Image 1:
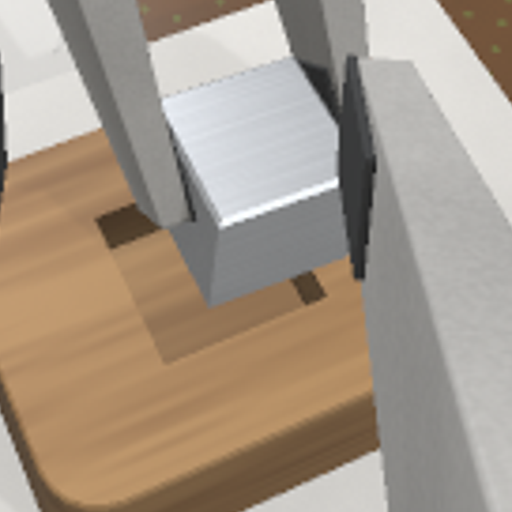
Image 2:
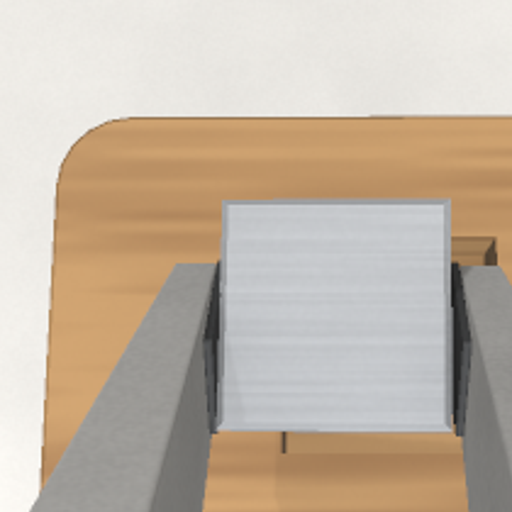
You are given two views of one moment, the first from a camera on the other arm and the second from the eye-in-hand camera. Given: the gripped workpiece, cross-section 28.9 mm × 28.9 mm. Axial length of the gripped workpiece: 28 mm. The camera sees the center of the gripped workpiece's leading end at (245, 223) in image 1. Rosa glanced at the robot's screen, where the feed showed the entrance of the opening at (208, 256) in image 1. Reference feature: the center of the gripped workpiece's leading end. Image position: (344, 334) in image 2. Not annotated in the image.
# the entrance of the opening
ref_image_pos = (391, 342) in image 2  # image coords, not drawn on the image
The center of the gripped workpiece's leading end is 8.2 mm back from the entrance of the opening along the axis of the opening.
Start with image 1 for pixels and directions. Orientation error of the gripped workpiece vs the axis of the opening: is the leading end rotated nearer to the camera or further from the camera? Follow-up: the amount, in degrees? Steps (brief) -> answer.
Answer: Leading end at (245, 223)
20 mm back along its center line: (254, 162)
If it were straight, that would be at (251, 167)
The difference has a component of 5.8 px further from the camera
At about 4.72 px/mm, that's 5.8 / 4.72 = 1.2 mm
Its upper end leans asin(1.2 / 20) = 3° that way, so its leading end points nearer to the camera
Final answer: 3° nearer
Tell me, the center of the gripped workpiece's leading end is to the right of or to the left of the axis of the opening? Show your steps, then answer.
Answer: Leading end at (245, 223), opening at (208, 256)
Gap along the axis ≈ 8.2 mm
Pushed straight in, it lands at (243, 244)
Its miss has a component of 33.1 px to the right
Scale that way ≈ 5.14 px/mm
Offset = 33.1 / 5.14 = 6.4 mm
Final answer: right
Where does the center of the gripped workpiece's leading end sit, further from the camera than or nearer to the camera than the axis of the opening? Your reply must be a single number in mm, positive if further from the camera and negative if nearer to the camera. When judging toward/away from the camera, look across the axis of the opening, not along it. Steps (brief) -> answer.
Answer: Leading end at (245, 223), opening at (208, 256)
Gap along the axis ≈ 8.2 mm
Pushed straight in, it lands at (243, 244)
Its miss has a component of 15.8 px further from the camera
Scale that way ≈ 4.55 px/mm
Offset = 15.8 / 4.55 = 3.5 mm
Final answer: 3.5
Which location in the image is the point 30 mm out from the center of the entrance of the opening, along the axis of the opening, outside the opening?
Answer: (214, 175)
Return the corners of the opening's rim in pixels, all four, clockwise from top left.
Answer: (94, 218), (248, 158), (327, 296), (164, 365)
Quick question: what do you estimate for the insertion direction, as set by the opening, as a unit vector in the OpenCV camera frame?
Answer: [-0.02, 0.61, 0.79]
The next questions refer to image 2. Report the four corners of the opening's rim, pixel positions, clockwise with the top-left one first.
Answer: (283, 236), (496, 236), (504, 452), (281, 453)
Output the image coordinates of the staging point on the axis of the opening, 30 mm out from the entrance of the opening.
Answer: (402, 313)
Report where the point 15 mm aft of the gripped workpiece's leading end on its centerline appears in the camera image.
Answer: (339, 323)
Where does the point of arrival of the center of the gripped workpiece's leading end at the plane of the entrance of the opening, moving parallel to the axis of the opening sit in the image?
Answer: (344, 341)
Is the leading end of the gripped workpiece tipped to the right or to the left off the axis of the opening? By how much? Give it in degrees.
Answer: 3° right
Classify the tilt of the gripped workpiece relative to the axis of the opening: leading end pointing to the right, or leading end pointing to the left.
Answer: right
